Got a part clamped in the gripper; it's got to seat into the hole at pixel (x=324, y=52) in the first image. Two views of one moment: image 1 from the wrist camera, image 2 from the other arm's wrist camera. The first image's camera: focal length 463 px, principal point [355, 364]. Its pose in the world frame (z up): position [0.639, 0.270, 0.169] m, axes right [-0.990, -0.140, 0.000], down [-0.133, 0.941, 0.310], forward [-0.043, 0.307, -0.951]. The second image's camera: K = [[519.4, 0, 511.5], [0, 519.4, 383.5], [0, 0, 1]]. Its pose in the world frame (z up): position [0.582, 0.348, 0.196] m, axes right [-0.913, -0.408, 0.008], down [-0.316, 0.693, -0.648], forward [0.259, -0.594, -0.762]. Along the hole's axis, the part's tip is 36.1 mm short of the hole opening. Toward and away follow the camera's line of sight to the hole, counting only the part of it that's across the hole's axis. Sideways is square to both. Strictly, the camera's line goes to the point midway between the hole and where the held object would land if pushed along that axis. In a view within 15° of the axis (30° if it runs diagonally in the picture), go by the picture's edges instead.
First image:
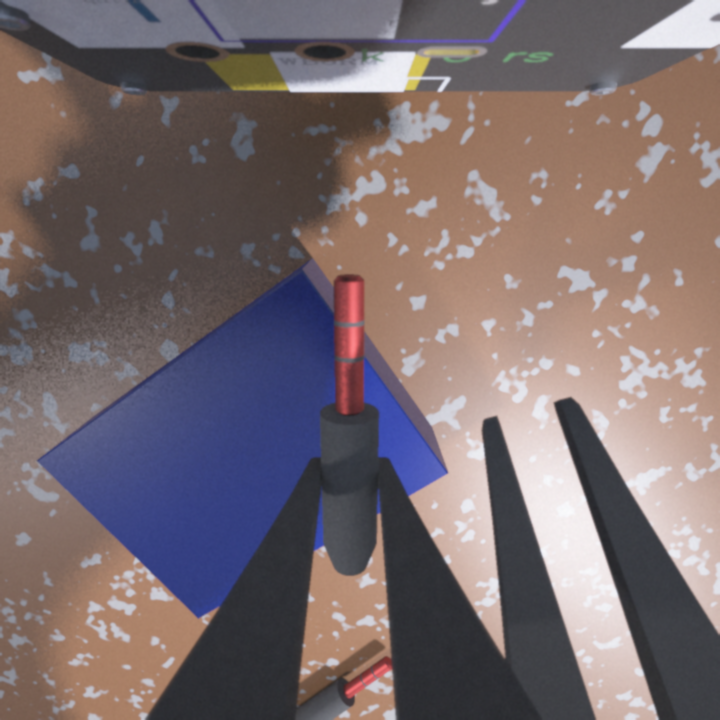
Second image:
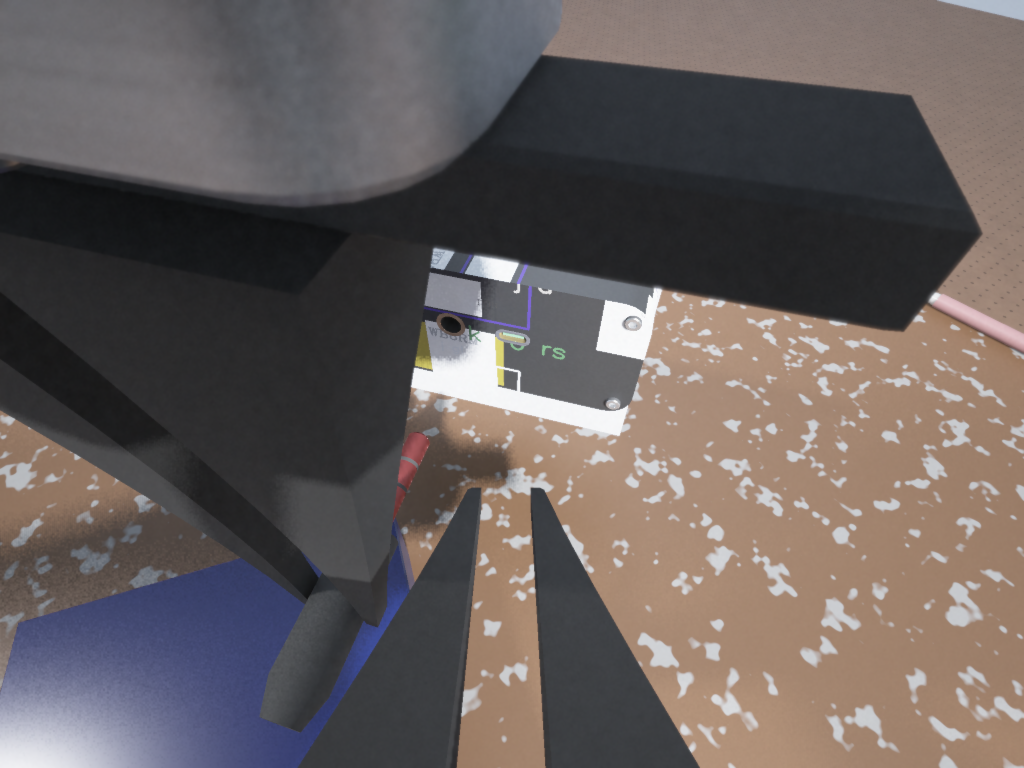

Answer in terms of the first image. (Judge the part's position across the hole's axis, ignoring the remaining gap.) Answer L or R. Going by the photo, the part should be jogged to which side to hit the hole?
L
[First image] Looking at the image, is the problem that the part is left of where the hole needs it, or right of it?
It's right of it.
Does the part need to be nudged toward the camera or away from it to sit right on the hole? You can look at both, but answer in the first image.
Toward it
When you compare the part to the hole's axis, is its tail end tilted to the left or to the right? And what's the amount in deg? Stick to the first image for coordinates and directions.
0°
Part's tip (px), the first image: [348, 275]
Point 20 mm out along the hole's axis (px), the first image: [327, 187]
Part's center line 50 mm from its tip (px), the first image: [349, 490]
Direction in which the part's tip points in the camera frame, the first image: [0.00, -0.95, -0.31]
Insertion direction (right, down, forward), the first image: [0.00, -0.95, -0.31]
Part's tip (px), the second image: [420, 436]
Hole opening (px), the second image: [450, 324]
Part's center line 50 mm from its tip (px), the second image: [332, 616]
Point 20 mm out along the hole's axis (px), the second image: [426, 370]
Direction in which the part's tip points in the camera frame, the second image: [0.28, -0.73, 0.62]
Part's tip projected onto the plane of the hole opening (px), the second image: [463, 348]
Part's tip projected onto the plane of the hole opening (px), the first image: [348, 69]
